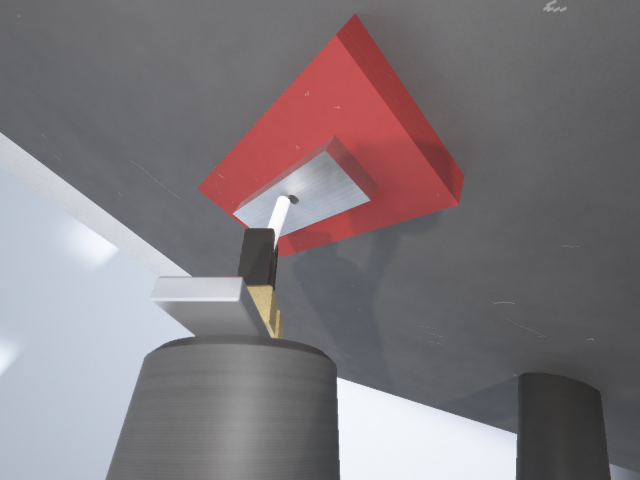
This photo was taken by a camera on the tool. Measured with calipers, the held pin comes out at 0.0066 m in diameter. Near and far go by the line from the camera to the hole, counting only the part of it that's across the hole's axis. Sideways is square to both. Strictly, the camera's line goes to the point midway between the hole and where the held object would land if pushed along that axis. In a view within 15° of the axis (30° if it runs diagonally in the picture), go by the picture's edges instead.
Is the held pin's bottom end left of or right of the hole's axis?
Left
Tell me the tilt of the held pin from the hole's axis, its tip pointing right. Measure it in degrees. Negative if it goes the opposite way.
-11
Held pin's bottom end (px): (284, 198)
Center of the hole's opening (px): (293, 199)
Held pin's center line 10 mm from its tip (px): (279, 214)
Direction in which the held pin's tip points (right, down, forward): [0.23, -0.87, 0.43]
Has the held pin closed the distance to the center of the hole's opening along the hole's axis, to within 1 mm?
Yes
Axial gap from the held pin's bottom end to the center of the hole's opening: 0.6 mm
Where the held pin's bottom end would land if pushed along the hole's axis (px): (285, 197)
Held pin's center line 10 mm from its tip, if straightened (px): (276, 212)
